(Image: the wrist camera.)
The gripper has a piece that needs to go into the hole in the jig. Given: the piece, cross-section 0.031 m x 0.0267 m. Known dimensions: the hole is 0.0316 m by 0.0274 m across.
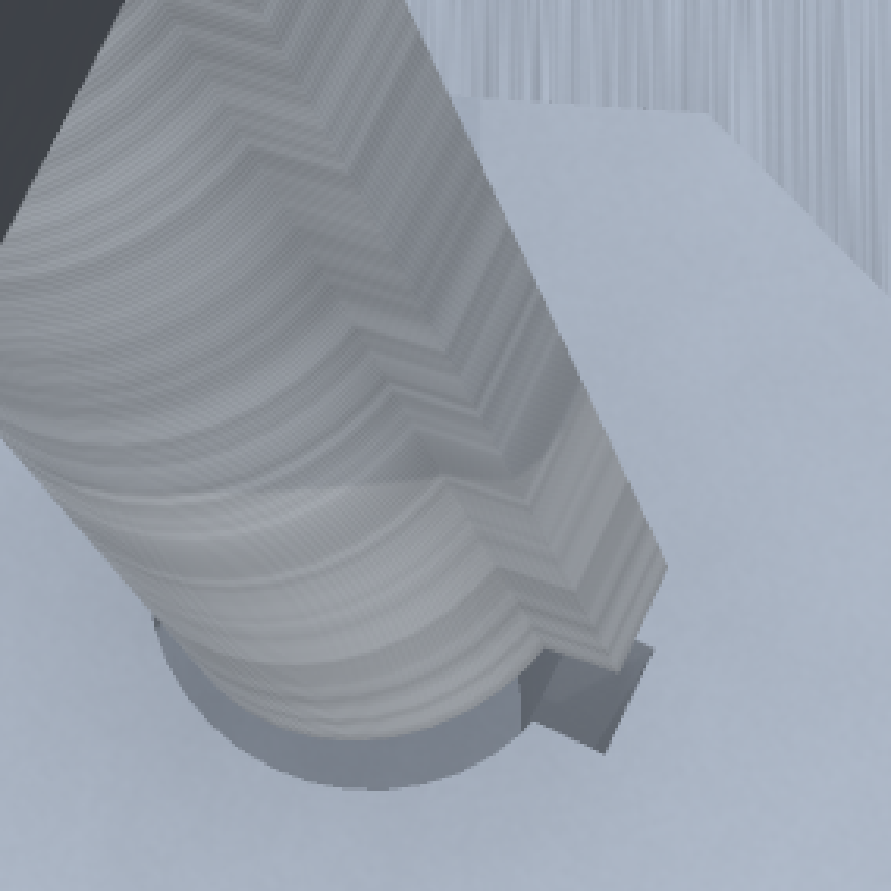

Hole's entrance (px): (367, 577)
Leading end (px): (381, 538)
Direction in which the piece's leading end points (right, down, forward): [0.33, 0.31, 0.89]

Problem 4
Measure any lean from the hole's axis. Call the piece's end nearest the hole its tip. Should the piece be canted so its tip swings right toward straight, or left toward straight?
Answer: Left

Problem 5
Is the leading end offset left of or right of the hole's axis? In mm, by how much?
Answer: Right, 0.2 mm

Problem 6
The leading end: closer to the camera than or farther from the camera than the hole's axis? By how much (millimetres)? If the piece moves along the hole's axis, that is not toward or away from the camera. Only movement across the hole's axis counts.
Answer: Farther, 0.2 mm

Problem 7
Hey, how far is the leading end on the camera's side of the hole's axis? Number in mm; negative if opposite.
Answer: -0.2

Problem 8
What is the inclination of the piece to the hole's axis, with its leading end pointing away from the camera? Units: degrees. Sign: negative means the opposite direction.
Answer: 0
